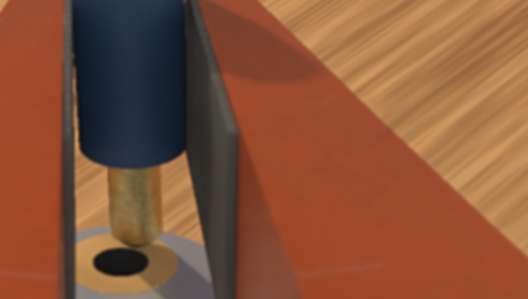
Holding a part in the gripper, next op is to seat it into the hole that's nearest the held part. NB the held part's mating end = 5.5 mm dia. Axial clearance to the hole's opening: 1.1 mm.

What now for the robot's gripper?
Shift the part 2 mm left and 3 mm closer to the camera. Then slide it straight in.
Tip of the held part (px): (136, 237)
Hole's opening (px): (120, 262)
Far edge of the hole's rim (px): (120, 247)
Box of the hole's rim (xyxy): [92, 247, 149, 277]
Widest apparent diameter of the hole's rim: 57 px
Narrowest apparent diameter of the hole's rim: 30 px
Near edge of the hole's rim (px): (120, 277)
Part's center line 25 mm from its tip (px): (127, 13)
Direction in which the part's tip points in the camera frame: [0.06, 0.93, 0.35]
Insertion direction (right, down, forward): [0.04, 0.95, 0.32]
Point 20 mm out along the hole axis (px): (116, 81)
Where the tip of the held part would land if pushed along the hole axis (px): (137, 246)
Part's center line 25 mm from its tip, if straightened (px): (132, 10)
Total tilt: 2°
